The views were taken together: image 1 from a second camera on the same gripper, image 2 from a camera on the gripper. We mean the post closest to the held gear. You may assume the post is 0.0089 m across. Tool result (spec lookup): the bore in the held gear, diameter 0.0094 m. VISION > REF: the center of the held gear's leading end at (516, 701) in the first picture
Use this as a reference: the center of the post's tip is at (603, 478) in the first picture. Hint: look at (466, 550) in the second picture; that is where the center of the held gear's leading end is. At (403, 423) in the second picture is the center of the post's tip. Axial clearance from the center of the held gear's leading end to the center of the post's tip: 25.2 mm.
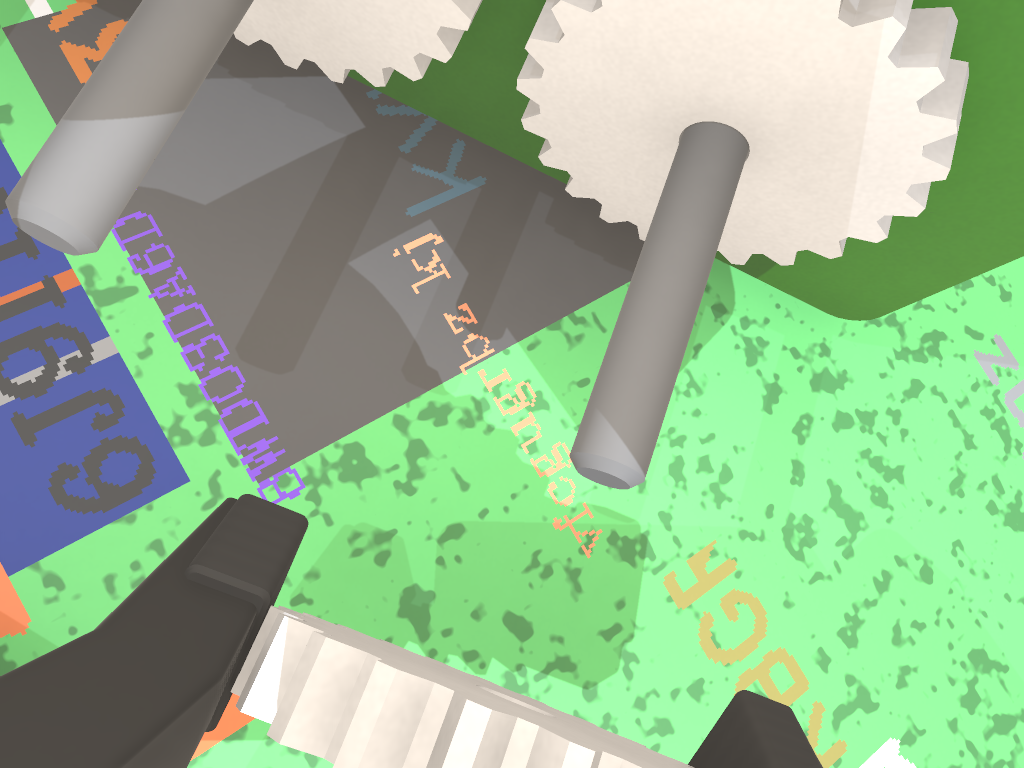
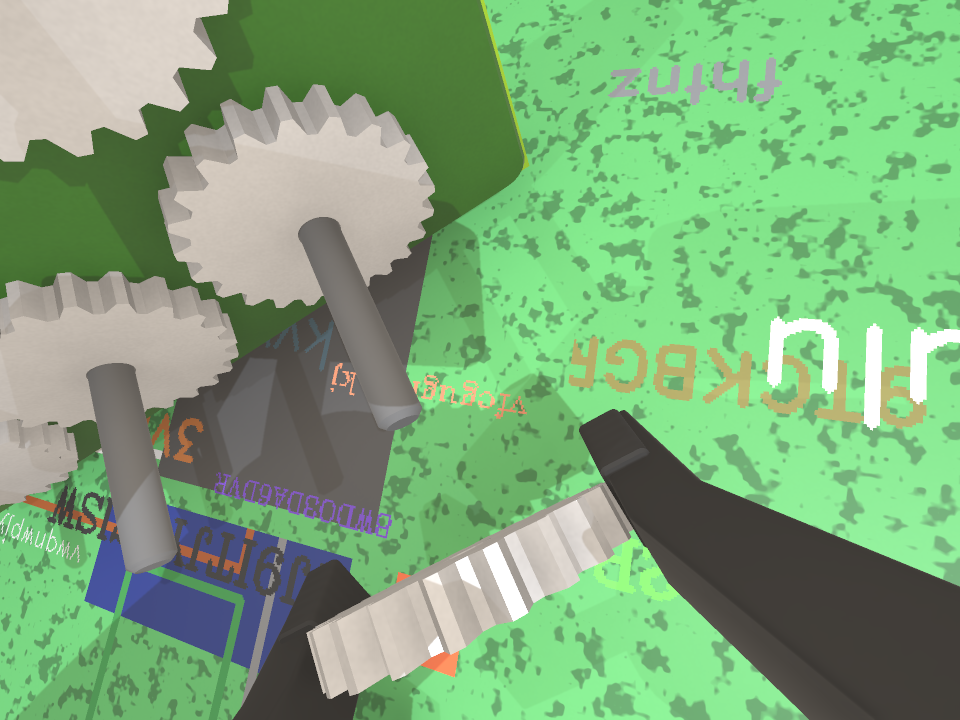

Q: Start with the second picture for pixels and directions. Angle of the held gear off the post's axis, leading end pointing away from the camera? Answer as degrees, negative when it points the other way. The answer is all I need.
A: 1

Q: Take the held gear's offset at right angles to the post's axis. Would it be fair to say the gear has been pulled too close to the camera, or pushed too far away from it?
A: pushed

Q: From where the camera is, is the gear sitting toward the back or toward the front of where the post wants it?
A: back

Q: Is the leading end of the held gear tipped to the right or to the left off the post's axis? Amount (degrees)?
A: Right, 1°

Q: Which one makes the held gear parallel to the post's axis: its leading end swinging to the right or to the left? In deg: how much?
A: Left, 1°
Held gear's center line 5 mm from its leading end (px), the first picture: (499, 750)
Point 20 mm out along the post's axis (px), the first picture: (543, 656)
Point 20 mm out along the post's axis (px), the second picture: (447, 525)
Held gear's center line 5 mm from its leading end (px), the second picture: (478, 578)
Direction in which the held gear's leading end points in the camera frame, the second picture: [-0.42, -0.85, 0.33]
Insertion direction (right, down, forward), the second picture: [-0.44, -0.85, 0.30]
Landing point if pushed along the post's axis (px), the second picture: (411, 424)
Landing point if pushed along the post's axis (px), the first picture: (590, 481)

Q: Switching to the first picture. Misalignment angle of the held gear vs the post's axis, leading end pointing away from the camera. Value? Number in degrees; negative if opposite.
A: 2

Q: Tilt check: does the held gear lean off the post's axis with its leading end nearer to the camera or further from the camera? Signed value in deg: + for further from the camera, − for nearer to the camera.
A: 2
